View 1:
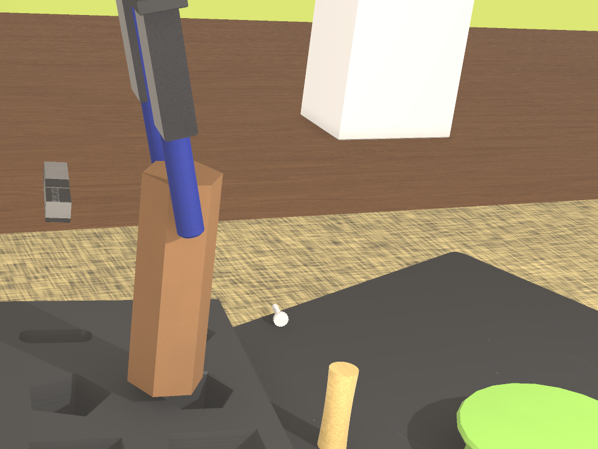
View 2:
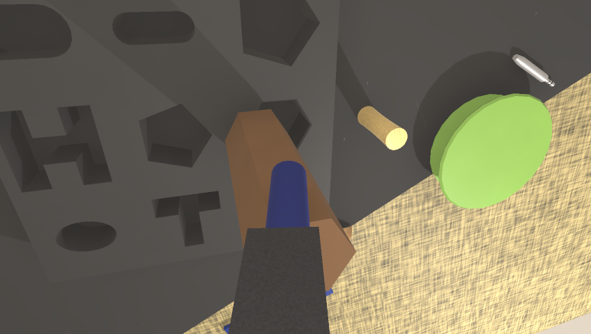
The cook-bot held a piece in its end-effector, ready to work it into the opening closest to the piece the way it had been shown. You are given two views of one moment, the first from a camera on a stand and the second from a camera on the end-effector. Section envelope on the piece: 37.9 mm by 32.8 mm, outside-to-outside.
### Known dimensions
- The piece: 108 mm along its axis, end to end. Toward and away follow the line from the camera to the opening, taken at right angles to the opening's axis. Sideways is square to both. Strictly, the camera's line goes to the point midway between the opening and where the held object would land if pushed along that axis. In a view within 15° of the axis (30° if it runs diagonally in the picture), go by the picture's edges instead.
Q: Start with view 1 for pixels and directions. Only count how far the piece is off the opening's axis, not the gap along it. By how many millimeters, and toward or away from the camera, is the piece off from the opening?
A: 4.8 mm toward the camera.

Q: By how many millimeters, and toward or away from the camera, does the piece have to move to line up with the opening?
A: 4.8 mm away from the camera.

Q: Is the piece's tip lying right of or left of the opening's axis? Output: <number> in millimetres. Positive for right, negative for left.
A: -15.3

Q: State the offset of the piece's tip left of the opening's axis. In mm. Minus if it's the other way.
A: 15.3

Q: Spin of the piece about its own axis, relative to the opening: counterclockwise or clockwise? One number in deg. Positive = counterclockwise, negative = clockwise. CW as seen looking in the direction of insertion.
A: 1
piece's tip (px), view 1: (165, 378)
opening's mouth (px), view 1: (195, 389)
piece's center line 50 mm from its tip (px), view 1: (173, 287)
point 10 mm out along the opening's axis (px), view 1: (197, 372)
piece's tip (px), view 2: (256, 136)
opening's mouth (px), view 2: (280, 127)
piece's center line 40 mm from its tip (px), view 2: (268, 167)
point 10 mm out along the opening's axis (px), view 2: (283, 133)
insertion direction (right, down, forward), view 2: [-0.25, -0.46, 0.85]
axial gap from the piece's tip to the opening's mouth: 7.5 mm
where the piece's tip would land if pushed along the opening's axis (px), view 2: (255, 132)
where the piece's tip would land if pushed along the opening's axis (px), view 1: (164, 392)

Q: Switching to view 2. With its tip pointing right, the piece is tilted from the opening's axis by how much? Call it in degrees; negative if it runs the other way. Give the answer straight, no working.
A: 1

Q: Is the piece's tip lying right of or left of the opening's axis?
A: left
